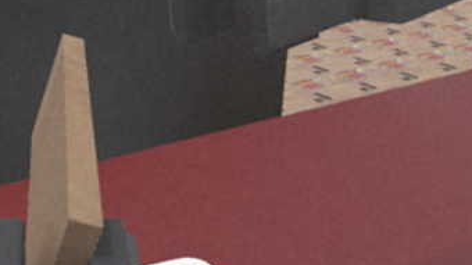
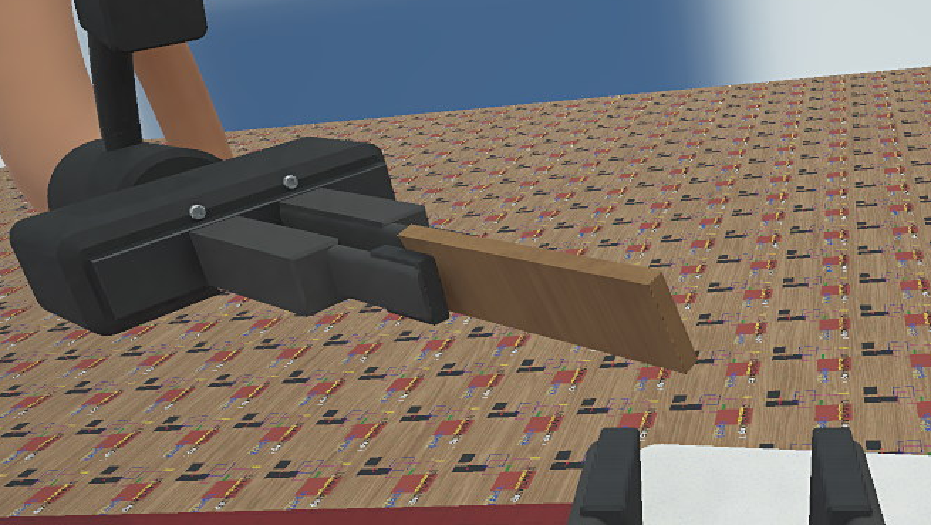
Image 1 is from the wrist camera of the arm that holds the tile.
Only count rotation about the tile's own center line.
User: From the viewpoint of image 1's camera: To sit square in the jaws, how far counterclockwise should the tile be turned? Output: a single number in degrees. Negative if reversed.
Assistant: 16.2
